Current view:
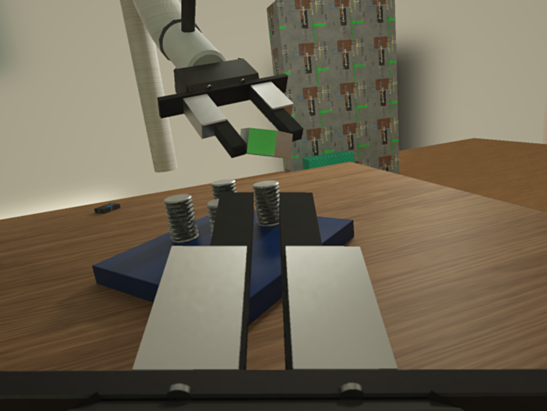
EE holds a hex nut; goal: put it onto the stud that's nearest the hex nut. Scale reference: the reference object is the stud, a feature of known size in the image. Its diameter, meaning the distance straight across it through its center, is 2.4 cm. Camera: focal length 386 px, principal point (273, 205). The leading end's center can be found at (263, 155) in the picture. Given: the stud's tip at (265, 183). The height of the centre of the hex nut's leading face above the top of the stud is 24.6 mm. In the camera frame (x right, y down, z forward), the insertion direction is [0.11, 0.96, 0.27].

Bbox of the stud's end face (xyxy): [253, 180, 277, 186]
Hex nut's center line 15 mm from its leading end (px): (265, 137)
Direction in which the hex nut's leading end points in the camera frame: [-0.11, 0.99, 0.11]
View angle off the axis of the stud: 78 deg
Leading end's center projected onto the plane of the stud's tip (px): (267, 184)
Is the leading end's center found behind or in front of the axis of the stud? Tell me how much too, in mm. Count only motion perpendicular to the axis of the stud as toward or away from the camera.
Unclear from this view: somewhere between 17 mm in front and 1 mm behind. A closer look or another angle would help.
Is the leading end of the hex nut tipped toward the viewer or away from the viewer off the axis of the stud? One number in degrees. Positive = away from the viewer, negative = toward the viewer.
-9
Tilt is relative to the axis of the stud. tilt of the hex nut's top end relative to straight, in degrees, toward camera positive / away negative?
-9°
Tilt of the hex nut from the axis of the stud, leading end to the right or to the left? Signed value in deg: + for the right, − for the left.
-13
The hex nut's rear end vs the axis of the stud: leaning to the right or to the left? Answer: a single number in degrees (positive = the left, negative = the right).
-13
